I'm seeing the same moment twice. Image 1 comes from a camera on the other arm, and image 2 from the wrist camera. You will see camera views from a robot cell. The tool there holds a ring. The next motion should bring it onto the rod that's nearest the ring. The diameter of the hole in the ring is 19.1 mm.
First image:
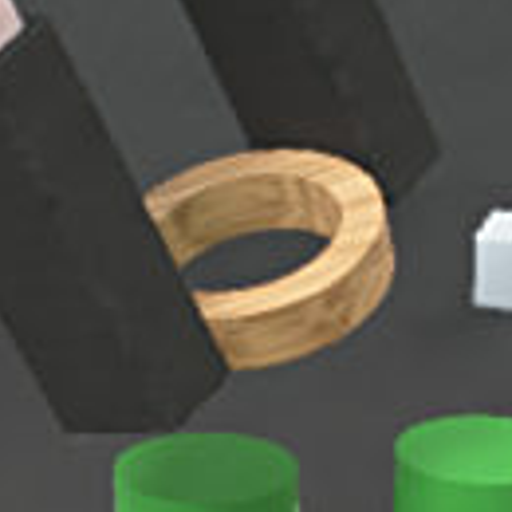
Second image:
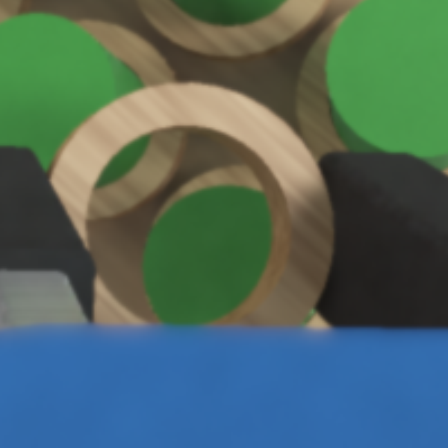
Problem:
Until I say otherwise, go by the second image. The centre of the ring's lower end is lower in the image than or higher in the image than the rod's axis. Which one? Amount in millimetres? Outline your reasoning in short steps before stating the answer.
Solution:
Leading end at (173, 228), rod at (229, 271)
Gap along the axis ≈ 18.2 mm
Pushed straight on, it lands at (193, 233)
Its miss has a component of 38.2 px up in the image
Scale that way ≈ 9.32 px/mm
Offset = 38.2 / 9.32 = 4.1 mm
=> higher, 4.1 mm
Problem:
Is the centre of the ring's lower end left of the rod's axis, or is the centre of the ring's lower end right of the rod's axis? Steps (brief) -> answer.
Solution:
Leading end at (173, 228), rod at (229, 271)
Gap along the axis ≈ 18.2 mm
Pushed straight on, it lands at (193, 233)
Its miss has a component of 34.2 px left
Scale that way ≈ 9.46 px/mm
Offset = 34.2 / 9.46 = 3.6 mm
=> left
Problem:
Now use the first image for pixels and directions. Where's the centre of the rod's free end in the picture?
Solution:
(206, 467)
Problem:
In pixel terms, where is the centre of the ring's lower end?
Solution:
(257, 286)
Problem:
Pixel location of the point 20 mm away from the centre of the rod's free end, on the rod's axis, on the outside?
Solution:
(201, 268)
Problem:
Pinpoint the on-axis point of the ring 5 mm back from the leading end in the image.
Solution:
(246, 241)
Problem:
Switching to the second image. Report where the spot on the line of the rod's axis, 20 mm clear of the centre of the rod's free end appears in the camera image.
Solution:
(211, 271)
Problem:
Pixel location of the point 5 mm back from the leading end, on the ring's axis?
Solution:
(185, 227)
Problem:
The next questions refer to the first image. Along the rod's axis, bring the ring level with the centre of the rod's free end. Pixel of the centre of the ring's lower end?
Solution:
(260, 465)
